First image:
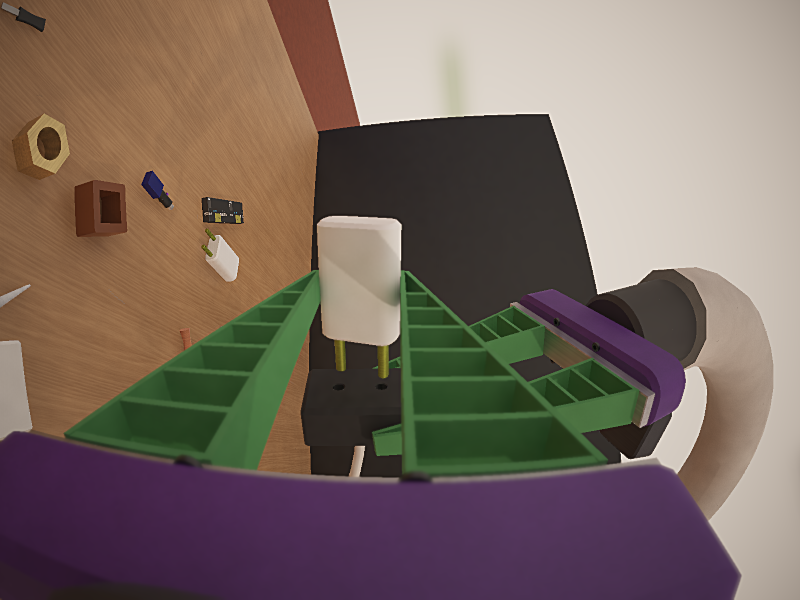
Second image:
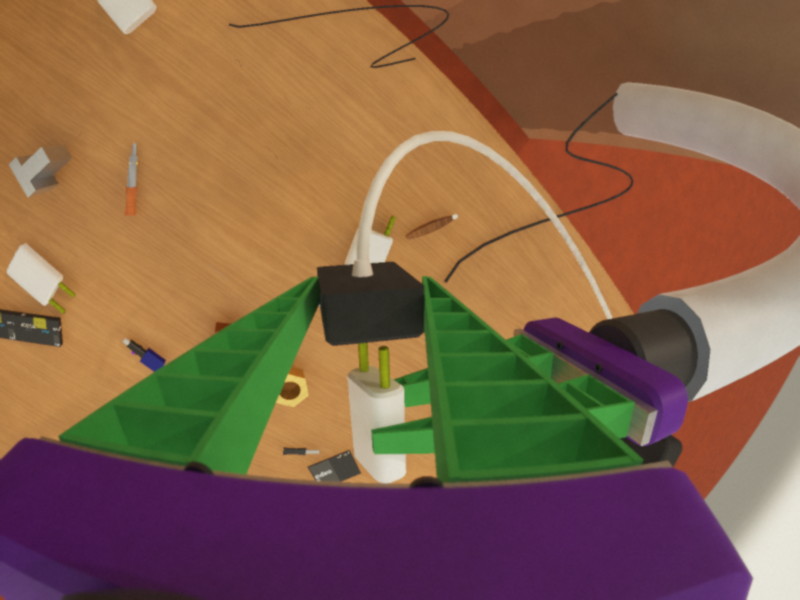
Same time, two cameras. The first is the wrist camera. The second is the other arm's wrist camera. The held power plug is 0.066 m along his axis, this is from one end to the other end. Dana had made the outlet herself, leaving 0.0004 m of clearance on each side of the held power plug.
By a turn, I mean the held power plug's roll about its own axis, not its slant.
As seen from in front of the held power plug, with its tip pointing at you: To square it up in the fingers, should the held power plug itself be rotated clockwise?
yes

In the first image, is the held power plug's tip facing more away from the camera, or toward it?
away
